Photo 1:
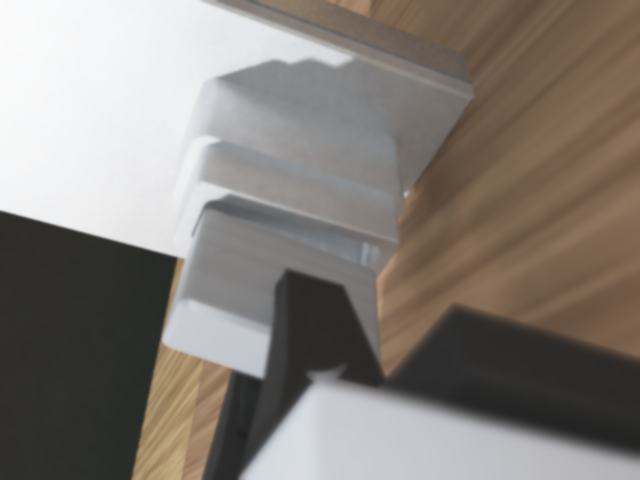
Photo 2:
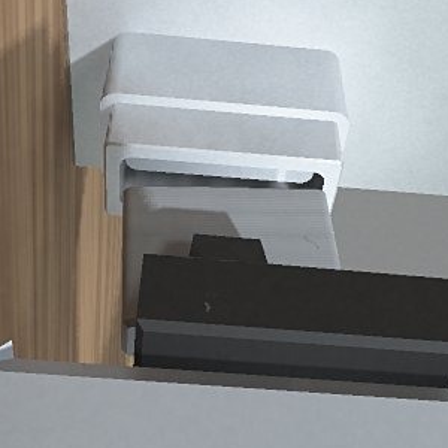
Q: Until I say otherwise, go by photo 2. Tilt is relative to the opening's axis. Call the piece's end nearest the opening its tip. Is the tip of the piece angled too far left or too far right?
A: Too far left
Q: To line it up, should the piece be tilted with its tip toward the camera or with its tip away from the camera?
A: Tilt it 7.3° with its tip away from the camera.
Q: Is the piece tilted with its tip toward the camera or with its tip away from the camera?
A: It's tilted 7.3° with its tip toward the camera.
